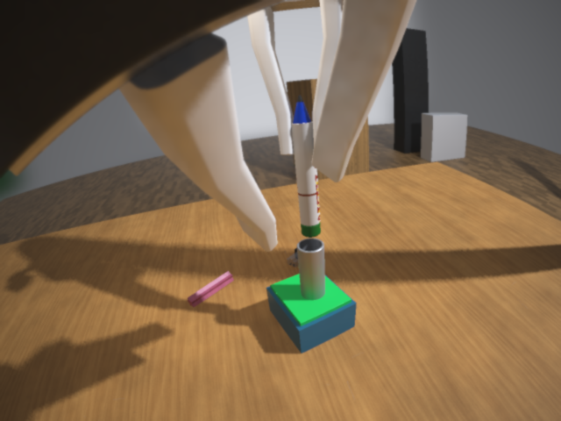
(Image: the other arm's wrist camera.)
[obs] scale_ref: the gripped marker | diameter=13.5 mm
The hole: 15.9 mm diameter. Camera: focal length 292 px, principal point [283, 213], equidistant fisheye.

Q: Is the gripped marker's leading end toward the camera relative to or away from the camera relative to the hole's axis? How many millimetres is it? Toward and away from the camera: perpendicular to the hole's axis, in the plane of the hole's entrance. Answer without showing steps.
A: Away, 8.4 mm
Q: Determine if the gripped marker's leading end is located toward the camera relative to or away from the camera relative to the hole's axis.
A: Away
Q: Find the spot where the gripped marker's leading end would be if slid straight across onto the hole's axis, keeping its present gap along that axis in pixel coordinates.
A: [310, 240]
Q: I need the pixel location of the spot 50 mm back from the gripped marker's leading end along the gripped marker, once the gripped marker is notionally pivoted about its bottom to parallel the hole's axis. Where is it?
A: [306, 163]
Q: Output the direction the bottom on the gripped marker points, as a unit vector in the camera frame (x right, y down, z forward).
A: [0.10, 0.92, 0.38]
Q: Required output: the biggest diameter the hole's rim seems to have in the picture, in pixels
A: 23 px
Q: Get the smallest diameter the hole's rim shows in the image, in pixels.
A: 12 px
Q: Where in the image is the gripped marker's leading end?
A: [311, 233]
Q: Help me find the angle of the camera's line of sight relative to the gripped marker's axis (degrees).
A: 63°
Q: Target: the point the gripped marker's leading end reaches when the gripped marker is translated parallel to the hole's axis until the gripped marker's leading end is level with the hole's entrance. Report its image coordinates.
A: [311, 238]
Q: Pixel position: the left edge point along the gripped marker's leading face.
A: [302, 234]
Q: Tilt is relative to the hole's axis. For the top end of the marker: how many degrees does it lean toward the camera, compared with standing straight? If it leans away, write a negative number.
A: -3°
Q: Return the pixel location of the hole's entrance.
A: [310, 244]
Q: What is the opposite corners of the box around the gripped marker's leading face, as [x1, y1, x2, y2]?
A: [302, 230, 319, 237]
